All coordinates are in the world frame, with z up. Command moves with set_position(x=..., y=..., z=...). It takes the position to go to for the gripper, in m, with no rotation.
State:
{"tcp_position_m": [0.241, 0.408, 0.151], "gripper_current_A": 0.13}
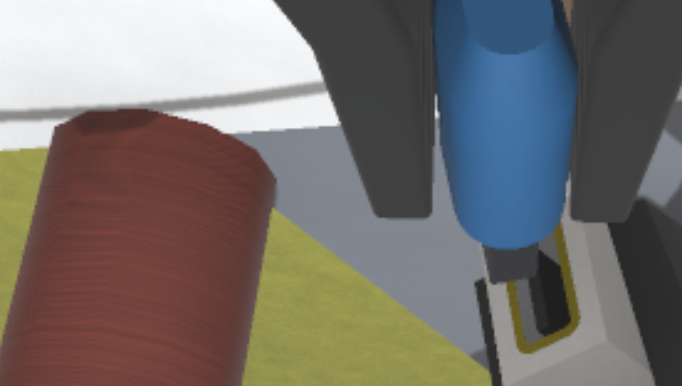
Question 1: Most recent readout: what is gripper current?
0.13 A
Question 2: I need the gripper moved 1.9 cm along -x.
set_position(x=0.222, y=0.408, z=0.151)
